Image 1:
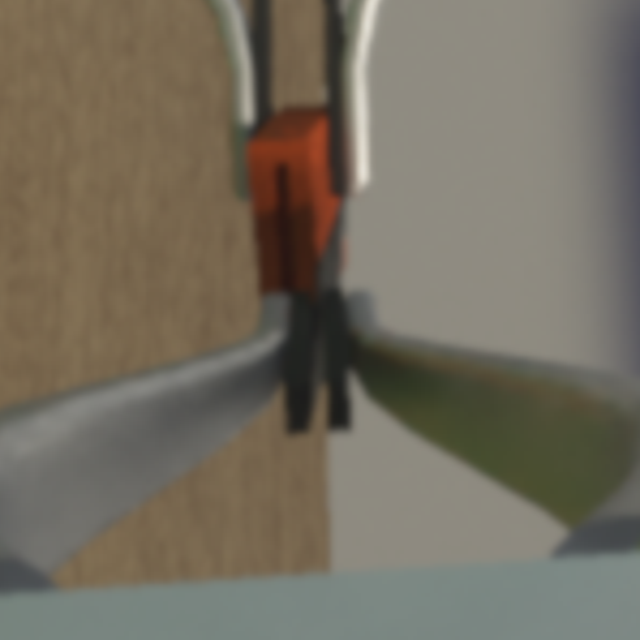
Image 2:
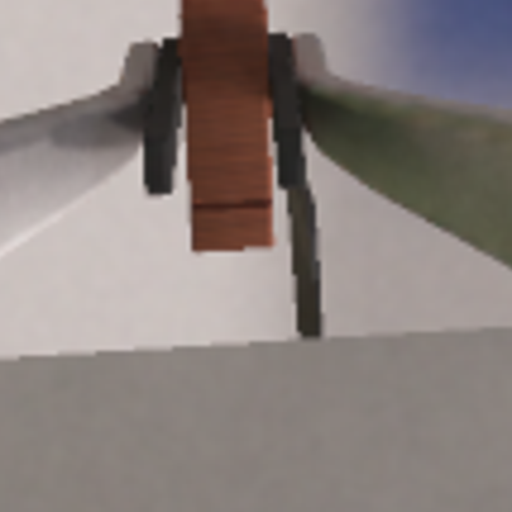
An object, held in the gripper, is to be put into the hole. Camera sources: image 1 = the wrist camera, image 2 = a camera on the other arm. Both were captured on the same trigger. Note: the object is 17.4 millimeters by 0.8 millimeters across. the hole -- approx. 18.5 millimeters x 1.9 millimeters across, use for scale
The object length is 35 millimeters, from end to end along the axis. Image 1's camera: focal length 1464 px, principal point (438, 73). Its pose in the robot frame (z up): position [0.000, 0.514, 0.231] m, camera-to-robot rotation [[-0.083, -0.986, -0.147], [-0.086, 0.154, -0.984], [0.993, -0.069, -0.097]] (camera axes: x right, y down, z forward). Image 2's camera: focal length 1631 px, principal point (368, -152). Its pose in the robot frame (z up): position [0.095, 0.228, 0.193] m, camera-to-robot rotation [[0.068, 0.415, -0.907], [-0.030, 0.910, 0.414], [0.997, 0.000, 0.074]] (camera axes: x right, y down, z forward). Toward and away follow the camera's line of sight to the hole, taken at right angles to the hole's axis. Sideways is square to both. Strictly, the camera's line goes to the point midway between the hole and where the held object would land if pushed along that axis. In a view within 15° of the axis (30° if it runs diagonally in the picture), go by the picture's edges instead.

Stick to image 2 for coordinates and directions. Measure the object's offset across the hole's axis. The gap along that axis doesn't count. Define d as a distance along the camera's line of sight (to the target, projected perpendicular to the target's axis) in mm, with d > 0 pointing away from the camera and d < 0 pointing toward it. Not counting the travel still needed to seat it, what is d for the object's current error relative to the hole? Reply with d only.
4.2
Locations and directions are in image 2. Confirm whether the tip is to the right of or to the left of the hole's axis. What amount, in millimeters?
right, 6.9 mm
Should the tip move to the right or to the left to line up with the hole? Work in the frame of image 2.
left
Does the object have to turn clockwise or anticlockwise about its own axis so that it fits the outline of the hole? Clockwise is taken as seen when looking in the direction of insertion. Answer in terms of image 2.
anticlockwise
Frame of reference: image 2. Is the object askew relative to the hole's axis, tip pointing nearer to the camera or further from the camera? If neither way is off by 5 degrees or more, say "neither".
neither
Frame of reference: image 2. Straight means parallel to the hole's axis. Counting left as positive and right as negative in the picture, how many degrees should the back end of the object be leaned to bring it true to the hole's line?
3°
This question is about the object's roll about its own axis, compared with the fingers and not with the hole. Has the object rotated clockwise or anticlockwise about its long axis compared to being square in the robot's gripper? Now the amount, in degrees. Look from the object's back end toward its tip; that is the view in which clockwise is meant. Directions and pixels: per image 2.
clockwise, 6 degrees
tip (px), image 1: (339, 264)
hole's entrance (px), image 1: (284, 234)
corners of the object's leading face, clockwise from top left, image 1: (340, 198), (347, 198), (338, 329), (332, 329)
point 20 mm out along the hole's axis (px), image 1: (257, 279)
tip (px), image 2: (296, 156)
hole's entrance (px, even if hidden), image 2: (231, 176)
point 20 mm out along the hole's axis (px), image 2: (237, 324)
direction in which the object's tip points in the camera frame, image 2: [-0.05, -0.92, -0.39]
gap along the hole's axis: 0.9 mm
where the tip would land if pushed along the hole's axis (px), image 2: (295, 150)
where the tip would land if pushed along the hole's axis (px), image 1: (340, 262)
